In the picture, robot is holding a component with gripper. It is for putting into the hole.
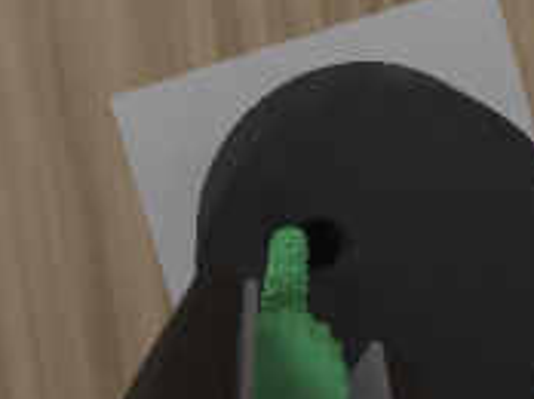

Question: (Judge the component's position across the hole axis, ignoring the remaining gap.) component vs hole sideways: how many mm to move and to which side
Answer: 4.1 mm, right
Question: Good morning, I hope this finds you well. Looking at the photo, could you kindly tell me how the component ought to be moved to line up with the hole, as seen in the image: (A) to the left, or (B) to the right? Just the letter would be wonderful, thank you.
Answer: B
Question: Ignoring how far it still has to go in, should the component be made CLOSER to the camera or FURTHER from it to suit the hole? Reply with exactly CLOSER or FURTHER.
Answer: FURTHER
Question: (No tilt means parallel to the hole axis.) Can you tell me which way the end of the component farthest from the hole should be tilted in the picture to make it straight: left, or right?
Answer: Right
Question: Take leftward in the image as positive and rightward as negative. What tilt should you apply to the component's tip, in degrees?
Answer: 7°
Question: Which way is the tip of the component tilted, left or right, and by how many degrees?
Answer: Right, 7 degrees
